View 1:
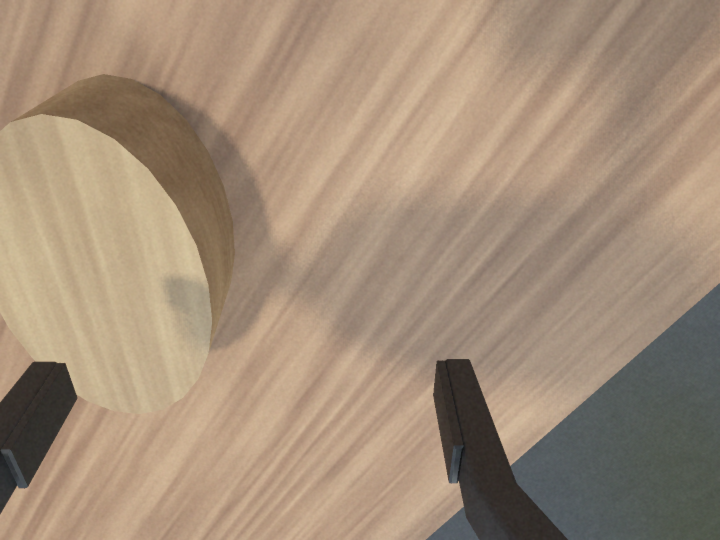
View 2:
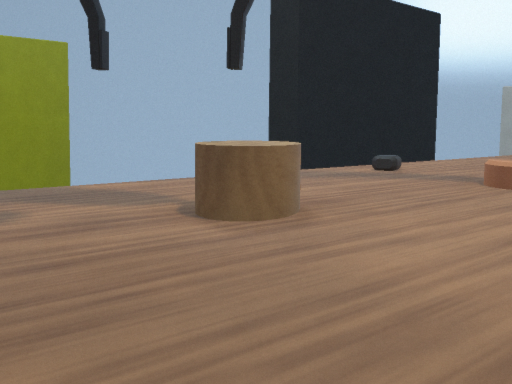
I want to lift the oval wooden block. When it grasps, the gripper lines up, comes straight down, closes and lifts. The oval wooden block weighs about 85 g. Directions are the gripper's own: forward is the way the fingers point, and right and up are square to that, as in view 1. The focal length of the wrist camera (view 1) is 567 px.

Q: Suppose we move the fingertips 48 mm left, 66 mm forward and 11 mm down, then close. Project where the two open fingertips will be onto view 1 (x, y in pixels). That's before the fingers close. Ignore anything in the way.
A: (9, 256) and (243, 255)

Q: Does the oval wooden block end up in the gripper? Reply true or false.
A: true

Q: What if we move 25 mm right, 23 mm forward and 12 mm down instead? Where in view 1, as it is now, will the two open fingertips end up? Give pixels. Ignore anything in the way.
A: (228, 349) and (520, 348)

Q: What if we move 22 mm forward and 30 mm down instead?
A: (138, 407) and (414, 405)
